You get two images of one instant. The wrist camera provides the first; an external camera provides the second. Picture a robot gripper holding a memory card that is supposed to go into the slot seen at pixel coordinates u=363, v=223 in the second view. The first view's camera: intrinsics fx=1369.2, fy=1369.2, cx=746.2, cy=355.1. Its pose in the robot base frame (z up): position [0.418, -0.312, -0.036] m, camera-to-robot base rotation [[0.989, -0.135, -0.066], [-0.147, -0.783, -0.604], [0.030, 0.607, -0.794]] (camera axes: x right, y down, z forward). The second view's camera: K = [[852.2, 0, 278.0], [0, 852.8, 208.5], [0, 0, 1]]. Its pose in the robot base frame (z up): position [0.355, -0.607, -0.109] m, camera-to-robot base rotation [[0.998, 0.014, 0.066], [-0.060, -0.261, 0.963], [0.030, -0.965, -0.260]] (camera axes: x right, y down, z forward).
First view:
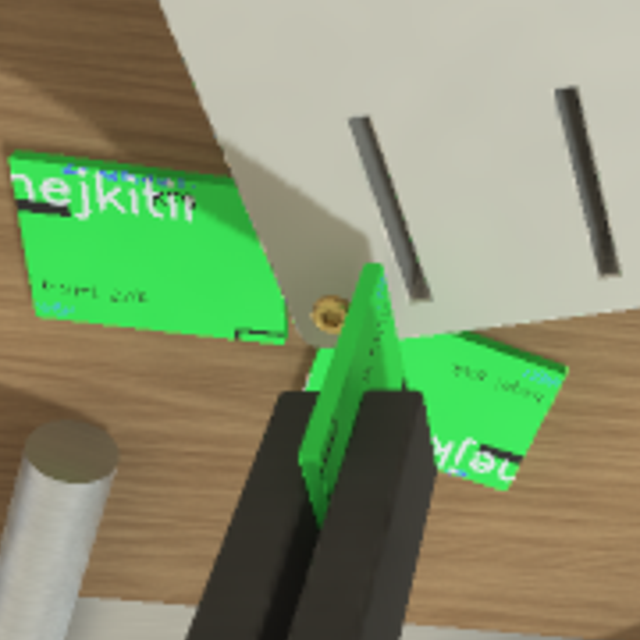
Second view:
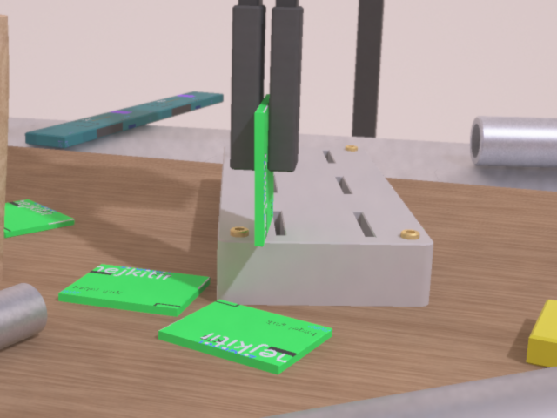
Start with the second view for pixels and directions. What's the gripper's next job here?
Tilt the memory card's tail end 2 degrees away from the camera, pivoting on its leading end. Turn it 8 degrees counterclockwise, as seen from its tail end. Shift the memory card 25.4 mm right and 19.0 mm away from the camera. Then slide it straight in.

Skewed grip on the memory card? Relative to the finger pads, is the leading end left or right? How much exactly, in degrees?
right, 1 degree
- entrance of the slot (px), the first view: (587, 187)
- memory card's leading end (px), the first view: (390, 344)
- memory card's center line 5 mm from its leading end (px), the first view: (382, 371)
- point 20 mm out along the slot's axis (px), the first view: (575, 287)
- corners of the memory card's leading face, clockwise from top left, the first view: (364, 262), (383, 262), (414, 418), (398, 418)
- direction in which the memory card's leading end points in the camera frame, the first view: [-0.01, -0.64, 0.77]
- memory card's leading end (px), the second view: (264, 230)
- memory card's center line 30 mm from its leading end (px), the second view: (265, 110)
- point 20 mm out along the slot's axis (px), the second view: (367, 150)
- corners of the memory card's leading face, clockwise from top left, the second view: (265, 215), (273, 215), (263, 247), (254, 246)
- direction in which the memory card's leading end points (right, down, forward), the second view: [-0.01, 0.95, 0.30]
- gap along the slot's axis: 2.4 mm
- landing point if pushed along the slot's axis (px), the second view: (264, 239)
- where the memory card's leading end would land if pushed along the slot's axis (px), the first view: (394, 332)

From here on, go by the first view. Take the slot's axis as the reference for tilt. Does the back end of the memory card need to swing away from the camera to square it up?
No

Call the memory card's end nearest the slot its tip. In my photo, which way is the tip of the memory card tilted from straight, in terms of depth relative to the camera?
Toward the camera
